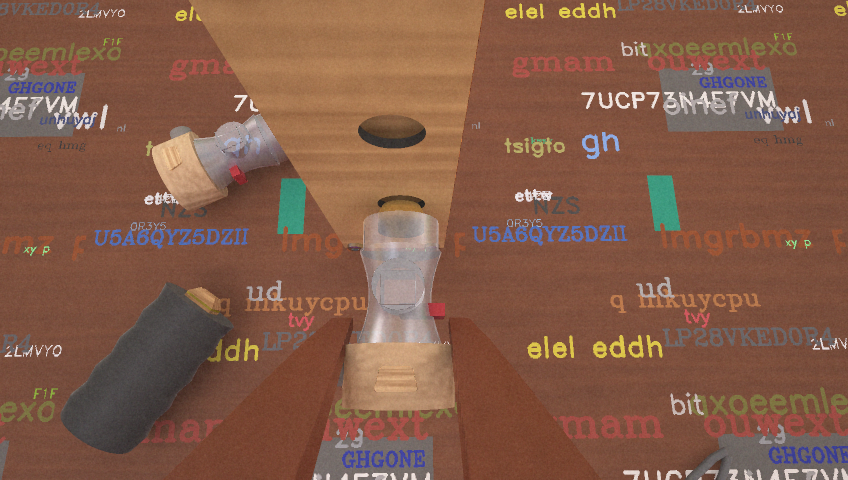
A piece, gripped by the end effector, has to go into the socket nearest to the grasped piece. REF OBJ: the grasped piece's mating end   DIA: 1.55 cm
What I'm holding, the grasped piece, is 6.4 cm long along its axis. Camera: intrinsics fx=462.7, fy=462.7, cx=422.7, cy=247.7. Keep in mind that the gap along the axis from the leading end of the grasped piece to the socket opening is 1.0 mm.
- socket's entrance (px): (401, 203)
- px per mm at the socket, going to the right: 2.9
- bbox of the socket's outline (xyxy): [377, 195, 424, 211]
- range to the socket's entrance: 15.8 cm
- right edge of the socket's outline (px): (425, 204)
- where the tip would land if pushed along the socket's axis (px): (401, 203)
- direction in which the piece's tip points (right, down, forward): [0.00, -0.97, 0.26]
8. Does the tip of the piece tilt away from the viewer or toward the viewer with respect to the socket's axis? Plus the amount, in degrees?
0°
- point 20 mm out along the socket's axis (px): (400, 261)
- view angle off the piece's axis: 70°
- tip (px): (401, 206)
